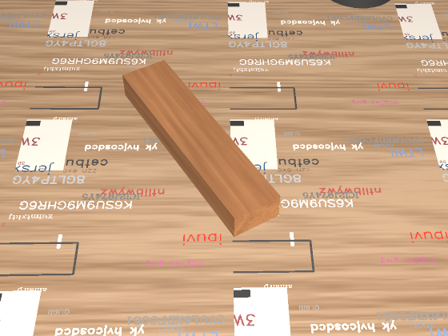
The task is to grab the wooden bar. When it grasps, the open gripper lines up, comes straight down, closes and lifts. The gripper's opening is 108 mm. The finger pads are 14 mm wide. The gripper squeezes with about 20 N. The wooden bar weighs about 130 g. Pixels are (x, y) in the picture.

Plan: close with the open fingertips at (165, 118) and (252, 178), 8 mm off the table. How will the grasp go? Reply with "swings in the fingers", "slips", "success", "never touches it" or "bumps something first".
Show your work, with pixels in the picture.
Way in: a finger hits the wooden bar at (247, 170).
Answer: bumps something first
